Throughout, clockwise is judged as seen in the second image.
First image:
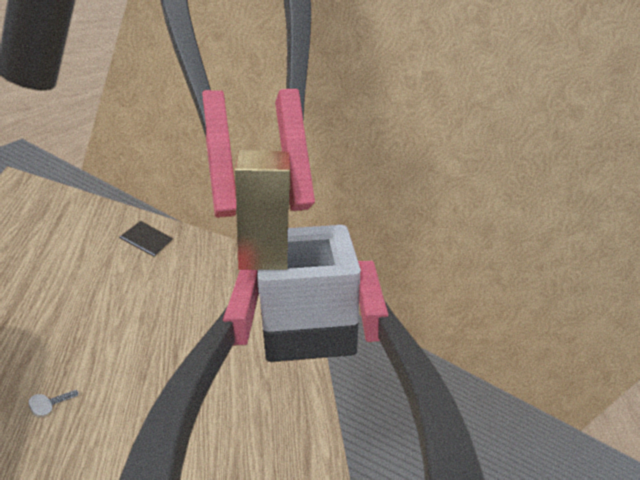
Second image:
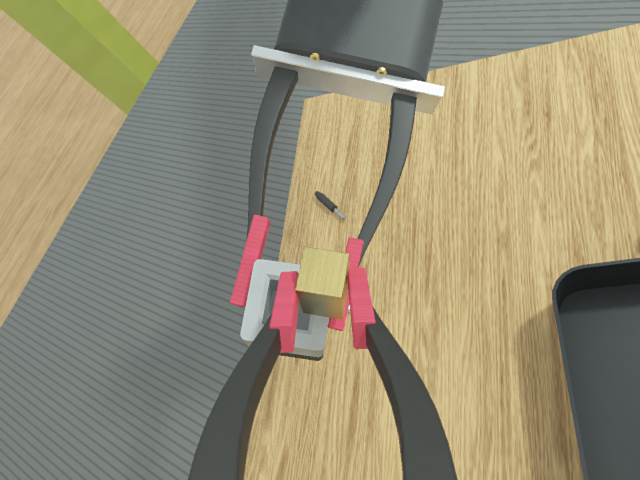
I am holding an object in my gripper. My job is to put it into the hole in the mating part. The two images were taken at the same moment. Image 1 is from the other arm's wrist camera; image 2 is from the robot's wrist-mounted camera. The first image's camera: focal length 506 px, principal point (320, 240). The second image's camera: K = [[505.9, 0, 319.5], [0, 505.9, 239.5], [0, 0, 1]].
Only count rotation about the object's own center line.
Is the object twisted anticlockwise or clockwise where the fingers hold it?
clockwise

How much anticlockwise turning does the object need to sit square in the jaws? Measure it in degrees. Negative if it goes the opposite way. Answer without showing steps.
13
